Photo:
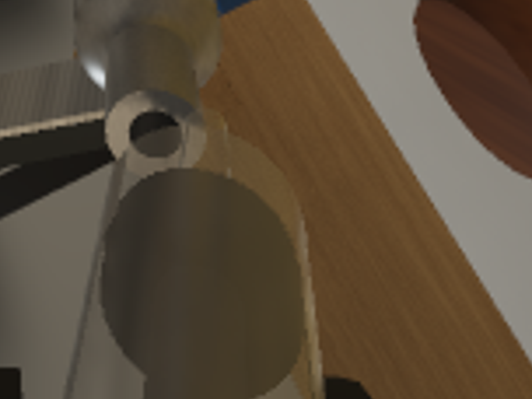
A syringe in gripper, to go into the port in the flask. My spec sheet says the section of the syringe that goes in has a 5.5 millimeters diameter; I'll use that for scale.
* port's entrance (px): (155, 134)
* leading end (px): (206, 126)
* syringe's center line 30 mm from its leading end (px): (197, 335)
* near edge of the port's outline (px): (152, 110)
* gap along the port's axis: 0.0033 m
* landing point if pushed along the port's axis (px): (203, 107)
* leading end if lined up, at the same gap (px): (157, 154)
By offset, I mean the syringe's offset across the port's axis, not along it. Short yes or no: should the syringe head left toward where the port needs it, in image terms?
Yes
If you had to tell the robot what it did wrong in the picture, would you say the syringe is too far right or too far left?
I'd say it's too far right.
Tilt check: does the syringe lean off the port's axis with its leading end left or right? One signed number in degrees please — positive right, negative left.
+7
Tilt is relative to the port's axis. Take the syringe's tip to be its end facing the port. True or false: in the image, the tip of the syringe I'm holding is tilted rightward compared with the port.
True
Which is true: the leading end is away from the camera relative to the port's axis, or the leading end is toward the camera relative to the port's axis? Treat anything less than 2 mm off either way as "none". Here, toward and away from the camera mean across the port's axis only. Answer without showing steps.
toward
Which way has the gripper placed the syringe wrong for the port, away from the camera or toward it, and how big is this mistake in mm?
Toward the camera, 3.1 mm.
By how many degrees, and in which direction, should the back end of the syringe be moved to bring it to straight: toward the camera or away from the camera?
7°, away from the camera
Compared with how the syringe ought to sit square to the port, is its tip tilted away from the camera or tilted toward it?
Away from the camera
